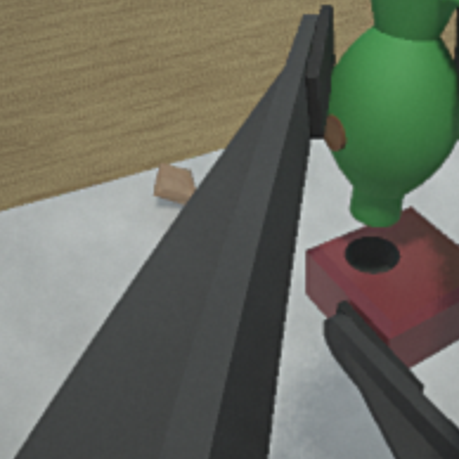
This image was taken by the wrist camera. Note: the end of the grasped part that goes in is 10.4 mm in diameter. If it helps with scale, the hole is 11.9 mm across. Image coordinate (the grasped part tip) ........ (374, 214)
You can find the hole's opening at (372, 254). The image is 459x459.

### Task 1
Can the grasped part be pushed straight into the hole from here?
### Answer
Not yet. Tilt the grasped part's back end 5° to the left and 8° toward the viewer, pivoting on its tip. Then push it straight in.
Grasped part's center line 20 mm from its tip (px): (390, 124)
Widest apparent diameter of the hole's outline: 56 px
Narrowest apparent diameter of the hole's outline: 37 px
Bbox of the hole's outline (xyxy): [344, 236, 400, 273]
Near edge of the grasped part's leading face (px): (373, 227)
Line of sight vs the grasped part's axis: 59°
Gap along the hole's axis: 11 mm
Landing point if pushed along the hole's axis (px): (371, 254)
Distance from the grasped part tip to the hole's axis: 0 mm
